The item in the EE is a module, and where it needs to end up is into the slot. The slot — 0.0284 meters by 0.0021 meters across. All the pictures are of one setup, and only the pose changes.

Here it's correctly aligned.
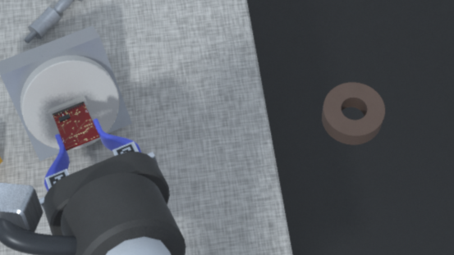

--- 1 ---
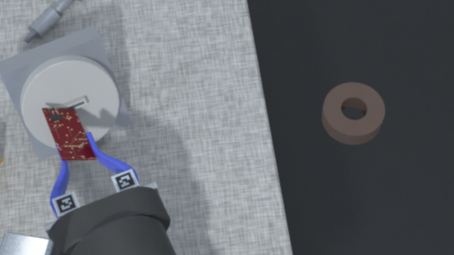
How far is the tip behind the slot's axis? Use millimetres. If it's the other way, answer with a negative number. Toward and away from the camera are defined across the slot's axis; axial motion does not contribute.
-5.2
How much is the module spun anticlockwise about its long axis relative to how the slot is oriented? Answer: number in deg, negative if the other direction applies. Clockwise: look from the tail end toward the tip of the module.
-30
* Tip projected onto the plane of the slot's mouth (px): (57, 106)
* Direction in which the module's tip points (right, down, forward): [-0.39, -0.64, 0.66]

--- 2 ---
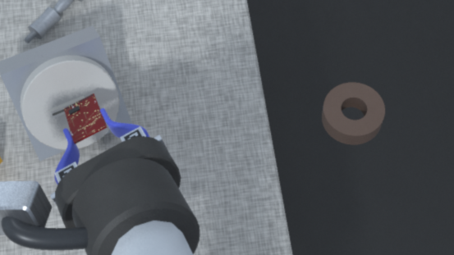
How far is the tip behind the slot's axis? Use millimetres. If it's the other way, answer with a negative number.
-6.0
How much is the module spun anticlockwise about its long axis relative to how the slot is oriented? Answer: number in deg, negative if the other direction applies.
7
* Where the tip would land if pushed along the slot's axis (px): (77, 97)
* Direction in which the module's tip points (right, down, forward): [-0.28, -0.44, 0.86]

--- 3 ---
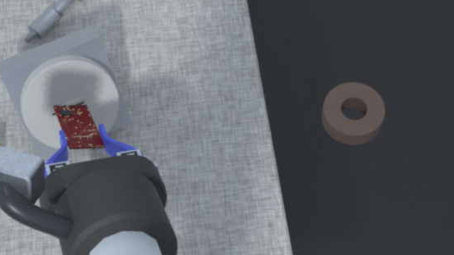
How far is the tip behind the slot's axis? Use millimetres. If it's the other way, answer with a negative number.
-3.6
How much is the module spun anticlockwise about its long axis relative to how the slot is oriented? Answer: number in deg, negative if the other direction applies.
-24
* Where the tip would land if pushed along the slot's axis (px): (69, 104)
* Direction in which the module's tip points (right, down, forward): [-0.35, -0.54, 0.77]

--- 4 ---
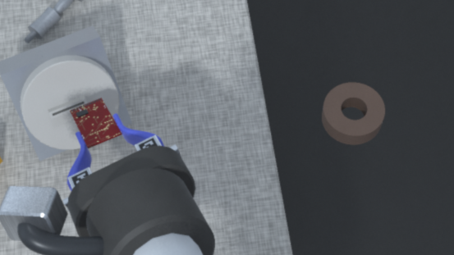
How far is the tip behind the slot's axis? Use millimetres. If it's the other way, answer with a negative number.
-5.4
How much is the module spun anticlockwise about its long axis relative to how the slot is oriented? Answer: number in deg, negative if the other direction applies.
-1
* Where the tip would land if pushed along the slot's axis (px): (81, 96)
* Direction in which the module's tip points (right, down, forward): [-0.35, -0.46, 0.82]

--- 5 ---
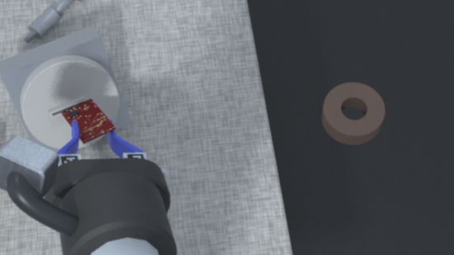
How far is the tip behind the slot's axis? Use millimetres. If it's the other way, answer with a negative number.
-0.7
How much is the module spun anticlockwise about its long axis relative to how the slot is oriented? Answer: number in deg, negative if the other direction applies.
0
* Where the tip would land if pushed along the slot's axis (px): (75, 104)
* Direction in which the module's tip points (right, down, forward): [-0.42, -0.39, 0.82]

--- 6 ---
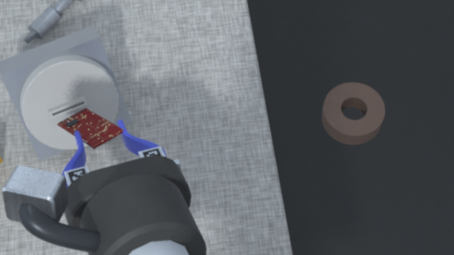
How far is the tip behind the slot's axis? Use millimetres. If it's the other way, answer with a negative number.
0.0
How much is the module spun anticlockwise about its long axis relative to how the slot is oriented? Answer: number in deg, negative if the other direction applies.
-1
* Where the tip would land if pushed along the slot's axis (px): (68, 108)
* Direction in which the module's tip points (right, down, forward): [-0.58, -0.29, 0.76]

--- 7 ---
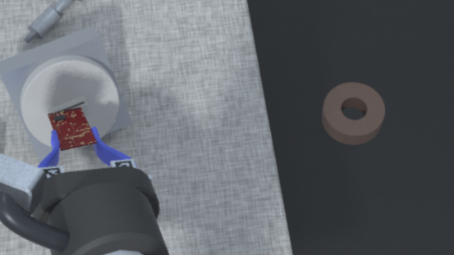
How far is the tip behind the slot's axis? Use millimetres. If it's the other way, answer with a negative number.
-3.4
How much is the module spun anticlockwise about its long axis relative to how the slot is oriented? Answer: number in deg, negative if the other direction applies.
-11
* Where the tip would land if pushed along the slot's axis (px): (62, 106)
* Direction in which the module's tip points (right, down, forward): [-0.33, -0.45, 0.83]
